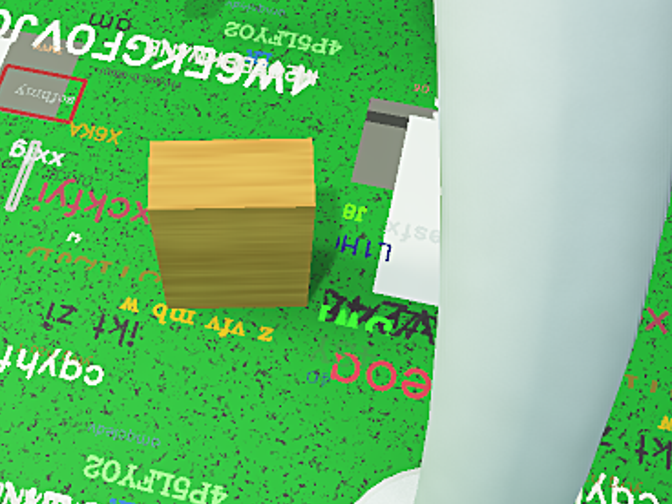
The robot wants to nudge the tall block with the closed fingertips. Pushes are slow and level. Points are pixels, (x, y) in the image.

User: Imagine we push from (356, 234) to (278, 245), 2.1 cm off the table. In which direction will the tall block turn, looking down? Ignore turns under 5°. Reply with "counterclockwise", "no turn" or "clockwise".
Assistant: no turn
